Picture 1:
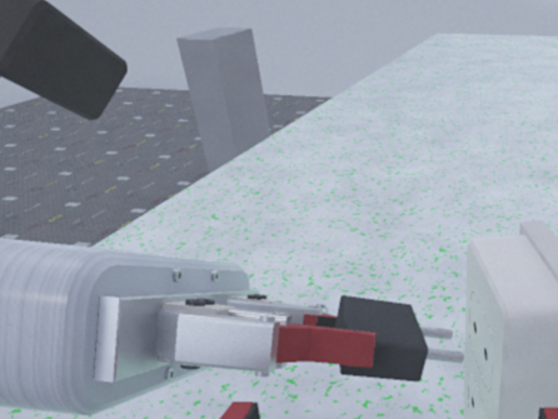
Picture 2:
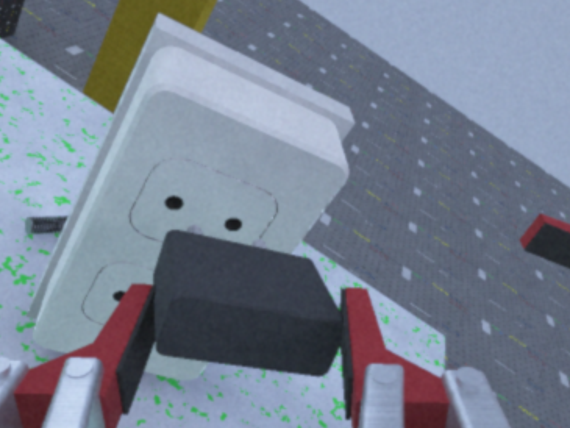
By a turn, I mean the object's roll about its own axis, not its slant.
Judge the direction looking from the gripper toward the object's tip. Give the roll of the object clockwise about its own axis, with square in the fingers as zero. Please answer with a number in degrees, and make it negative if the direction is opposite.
20
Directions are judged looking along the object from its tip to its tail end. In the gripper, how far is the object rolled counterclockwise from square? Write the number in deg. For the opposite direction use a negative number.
20
